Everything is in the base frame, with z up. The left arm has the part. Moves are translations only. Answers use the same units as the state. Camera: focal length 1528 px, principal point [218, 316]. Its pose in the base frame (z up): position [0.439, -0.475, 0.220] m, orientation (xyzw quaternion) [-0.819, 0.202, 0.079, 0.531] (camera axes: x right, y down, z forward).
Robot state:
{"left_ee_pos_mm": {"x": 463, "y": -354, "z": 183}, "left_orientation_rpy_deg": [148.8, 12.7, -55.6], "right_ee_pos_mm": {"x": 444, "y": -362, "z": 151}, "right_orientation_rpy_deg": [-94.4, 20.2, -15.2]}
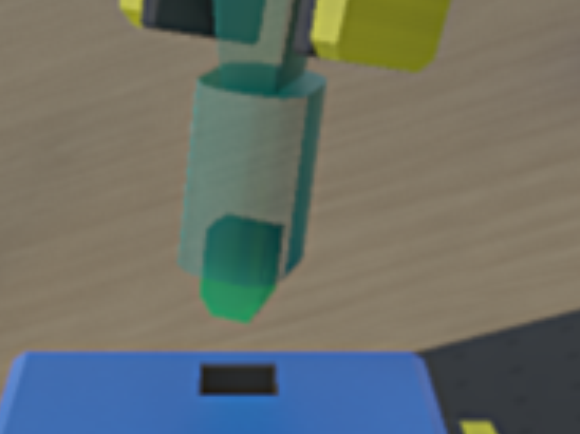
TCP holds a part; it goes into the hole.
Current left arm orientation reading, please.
[148.8, 12.7, -55.6]
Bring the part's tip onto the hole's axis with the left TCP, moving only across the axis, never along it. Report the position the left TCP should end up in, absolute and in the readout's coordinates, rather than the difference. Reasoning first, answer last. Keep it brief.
Now at {"x": 463, "y": -354, "z": 183}
Move by {"x": -1, "y": -7, "z": 1}
x: 463 - 1 = 462
y: -354 - 7 = -361
z: 183 + 1 = 184
Final answer: {"x": 462, "y": -361, "z": 184}
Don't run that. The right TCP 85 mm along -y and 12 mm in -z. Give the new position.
{"x": 444, "y": -447, "z": 139}
